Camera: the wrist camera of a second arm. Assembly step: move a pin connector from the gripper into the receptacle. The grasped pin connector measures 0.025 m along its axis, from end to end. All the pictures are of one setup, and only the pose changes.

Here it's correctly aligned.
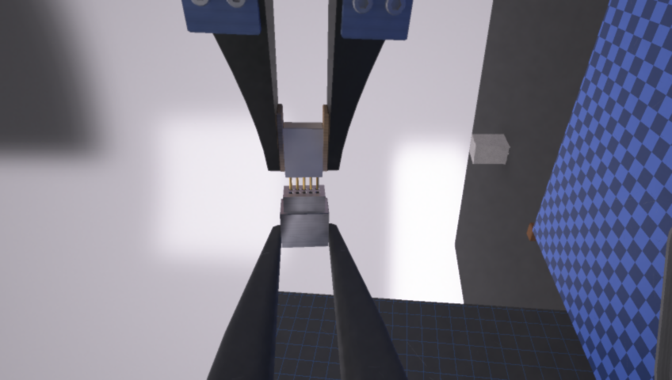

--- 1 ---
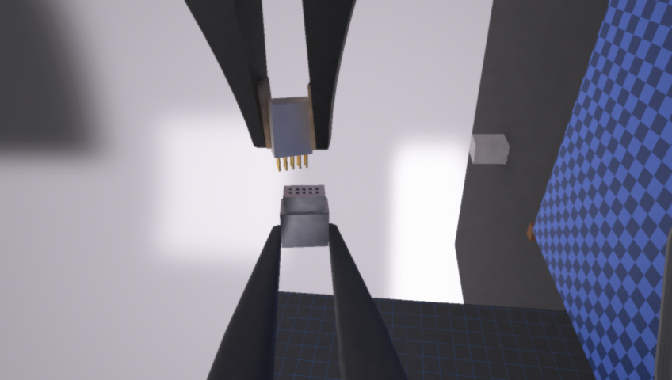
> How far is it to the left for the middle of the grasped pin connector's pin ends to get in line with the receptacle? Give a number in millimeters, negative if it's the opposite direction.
-4
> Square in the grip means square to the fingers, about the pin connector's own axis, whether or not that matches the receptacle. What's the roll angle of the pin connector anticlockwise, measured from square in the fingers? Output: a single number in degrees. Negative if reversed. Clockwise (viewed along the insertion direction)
+26
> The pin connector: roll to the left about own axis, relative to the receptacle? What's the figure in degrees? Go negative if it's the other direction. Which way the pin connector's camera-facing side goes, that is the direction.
-15
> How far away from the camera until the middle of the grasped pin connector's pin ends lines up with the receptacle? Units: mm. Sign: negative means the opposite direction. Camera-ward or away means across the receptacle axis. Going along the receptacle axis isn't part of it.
0
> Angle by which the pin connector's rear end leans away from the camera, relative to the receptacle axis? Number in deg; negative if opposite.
0
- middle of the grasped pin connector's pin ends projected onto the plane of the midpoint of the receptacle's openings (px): (293, 191)
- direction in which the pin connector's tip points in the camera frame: [-0.05, 0.85, 0.53]
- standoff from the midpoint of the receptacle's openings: 10 mm

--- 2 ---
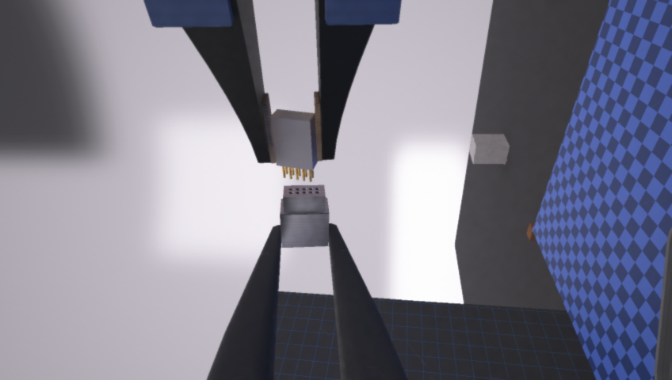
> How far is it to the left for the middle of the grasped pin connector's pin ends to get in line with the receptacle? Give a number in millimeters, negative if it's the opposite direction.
-2
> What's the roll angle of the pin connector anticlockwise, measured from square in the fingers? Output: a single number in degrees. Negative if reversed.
-19
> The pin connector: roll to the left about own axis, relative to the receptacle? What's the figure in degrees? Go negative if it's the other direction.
+19
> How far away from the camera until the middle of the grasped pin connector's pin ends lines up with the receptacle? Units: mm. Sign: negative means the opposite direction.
+1
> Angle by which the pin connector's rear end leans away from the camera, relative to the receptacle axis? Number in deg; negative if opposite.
-6
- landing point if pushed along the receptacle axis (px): (299, 192)
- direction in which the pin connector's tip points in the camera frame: [-0.01, 0.79, 0.62]
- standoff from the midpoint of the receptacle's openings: 7 mm

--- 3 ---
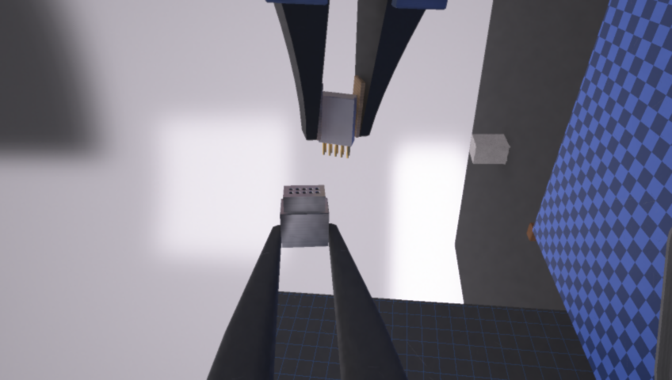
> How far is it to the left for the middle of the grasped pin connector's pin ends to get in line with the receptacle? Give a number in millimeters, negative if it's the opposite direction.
+13
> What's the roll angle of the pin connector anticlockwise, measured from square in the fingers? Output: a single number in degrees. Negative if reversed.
-30
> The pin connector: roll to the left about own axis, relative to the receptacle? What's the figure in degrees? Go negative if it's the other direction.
+19
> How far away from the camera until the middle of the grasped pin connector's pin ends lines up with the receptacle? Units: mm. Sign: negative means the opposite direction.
-17
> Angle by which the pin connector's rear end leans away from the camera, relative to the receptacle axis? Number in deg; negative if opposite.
-1
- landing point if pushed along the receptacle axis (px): (335, 170)
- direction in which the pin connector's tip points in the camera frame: [-0.05, 0.84, 0.54]
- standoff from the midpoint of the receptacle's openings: 8 mm

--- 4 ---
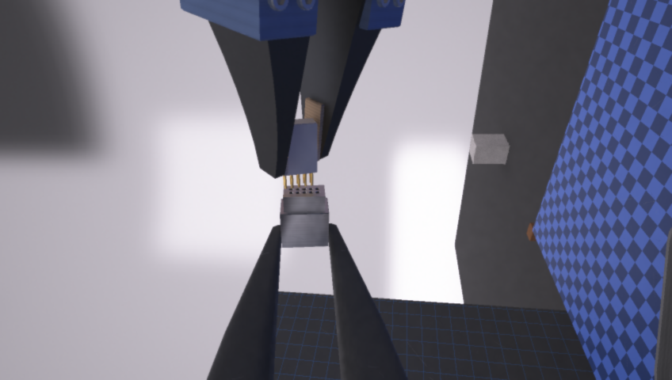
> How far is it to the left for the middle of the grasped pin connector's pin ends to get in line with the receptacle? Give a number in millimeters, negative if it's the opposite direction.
-2
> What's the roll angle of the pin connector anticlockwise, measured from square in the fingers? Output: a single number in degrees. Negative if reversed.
-31
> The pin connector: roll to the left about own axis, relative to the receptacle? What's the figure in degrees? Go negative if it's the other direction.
-11
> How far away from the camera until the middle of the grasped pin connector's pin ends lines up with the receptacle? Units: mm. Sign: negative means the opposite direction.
-1
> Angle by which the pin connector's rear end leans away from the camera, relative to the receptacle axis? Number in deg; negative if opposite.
+3
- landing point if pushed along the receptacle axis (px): (298, 189)
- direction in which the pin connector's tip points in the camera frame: [-0.04, 0.87, 0.49]
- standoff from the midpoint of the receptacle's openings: 2 mm

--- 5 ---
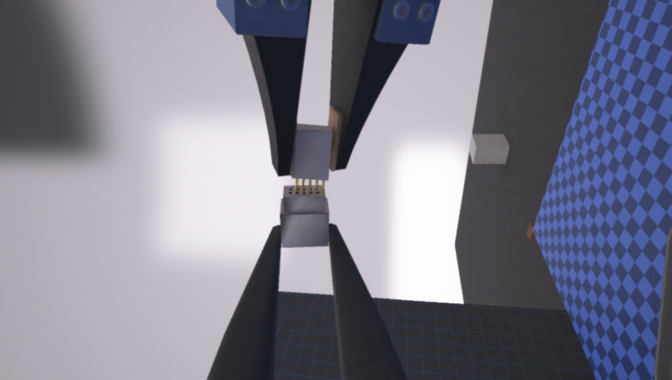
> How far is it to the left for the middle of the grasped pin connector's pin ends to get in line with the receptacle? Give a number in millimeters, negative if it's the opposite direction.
+2
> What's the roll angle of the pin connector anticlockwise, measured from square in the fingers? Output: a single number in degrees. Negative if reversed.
-22
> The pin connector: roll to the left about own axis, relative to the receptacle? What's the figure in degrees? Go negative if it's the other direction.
+4
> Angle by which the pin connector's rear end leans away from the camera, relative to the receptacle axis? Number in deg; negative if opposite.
+2
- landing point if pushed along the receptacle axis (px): (309, 190)
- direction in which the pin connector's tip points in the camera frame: [-0.10, 0.86, 0.50]
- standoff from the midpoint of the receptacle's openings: 0 mm

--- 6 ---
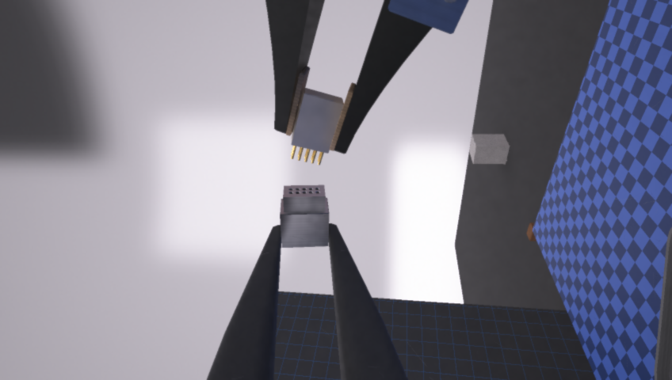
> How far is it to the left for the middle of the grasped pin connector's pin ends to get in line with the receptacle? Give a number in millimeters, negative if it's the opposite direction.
+1
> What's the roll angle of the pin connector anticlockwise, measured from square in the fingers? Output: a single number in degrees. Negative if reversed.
+14
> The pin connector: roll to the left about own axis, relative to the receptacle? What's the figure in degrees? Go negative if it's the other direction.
-1
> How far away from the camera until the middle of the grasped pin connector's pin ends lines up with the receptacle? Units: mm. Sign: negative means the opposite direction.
-1
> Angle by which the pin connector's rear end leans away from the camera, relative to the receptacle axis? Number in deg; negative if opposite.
-2
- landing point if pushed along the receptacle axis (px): (305, 188)
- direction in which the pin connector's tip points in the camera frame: [-0.31, 0.80, 0.51]
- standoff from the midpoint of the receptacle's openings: 13 mm

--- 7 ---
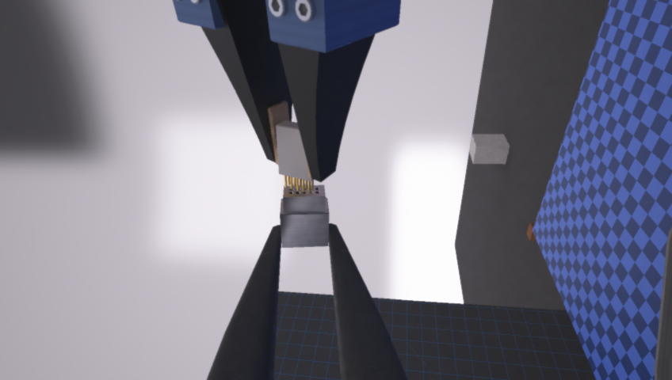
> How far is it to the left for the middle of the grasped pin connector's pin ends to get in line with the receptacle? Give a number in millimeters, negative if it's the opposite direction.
-2
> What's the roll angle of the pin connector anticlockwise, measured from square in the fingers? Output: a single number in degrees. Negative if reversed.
+14
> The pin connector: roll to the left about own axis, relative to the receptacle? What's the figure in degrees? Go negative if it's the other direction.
+27
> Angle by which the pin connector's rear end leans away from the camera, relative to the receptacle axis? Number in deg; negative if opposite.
+2
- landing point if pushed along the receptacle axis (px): (299, 190)
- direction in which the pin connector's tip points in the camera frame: [-0.04, 0.87, 0.50]
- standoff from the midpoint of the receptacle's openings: 1 mm
